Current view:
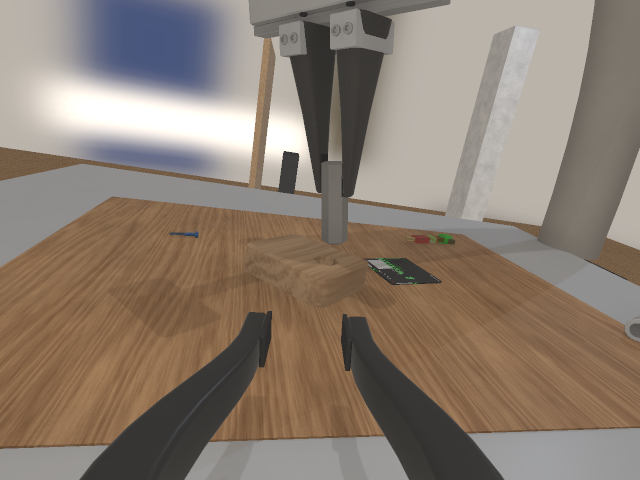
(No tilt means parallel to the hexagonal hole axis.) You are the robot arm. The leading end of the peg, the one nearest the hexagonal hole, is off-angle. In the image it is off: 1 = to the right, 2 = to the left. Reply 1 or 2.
1

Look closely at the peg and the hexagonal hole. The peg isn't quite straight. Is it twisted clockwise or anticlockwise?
anticlockwise

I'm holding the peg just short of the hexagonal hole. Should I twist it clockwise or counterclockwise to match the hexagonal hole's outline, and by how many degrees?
Clockwise, 8 degrees.

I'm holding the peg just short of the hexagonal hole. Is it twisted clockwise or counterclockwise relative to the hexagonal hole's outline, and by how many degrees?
Counterclockwise, 8 degrees.

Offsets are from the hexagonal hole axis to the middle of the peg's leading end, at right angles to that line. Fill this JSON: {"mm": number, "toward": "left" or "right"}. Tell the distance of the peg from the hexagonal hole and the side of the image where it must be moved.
{"mm": 3, "toward": "left"}

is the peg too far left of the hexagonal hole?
no

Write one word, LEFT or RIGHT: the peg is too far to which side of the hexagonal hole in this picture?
RIGHT

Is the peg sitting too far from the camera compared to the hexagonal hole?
Yes
